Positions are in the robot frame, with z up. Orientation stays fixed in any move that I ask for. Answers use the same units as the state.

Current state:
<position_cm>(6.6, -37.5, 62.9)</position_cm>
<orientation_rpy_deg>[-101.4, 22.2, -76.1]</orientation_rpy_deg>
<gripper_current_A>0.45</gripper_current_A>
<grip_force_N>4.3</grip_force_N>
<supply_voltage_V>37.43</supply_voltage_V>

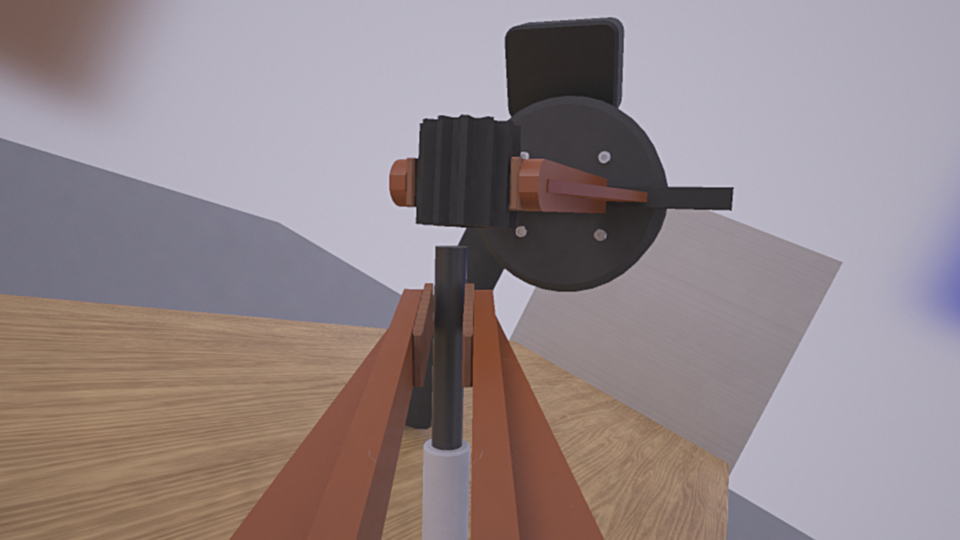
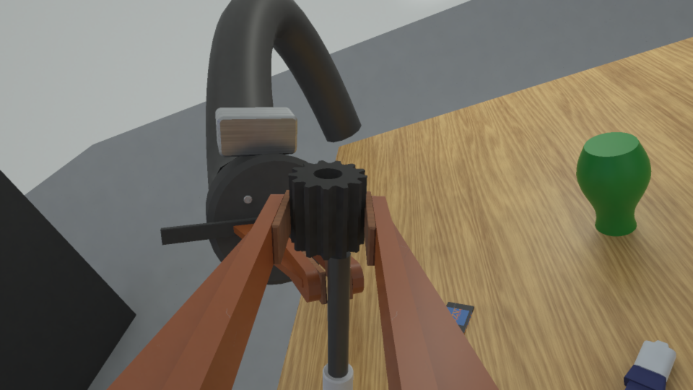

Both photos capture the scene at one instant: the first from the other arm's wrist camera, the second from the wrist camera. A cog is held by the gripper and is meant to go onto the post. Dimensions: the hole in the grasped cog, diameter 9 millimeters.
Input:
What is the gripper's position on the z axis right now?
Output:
62.9 cm
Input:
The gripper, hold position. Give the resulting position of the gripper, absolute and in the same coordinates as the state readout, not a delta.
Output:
(6.6, -37.5, 62.9)
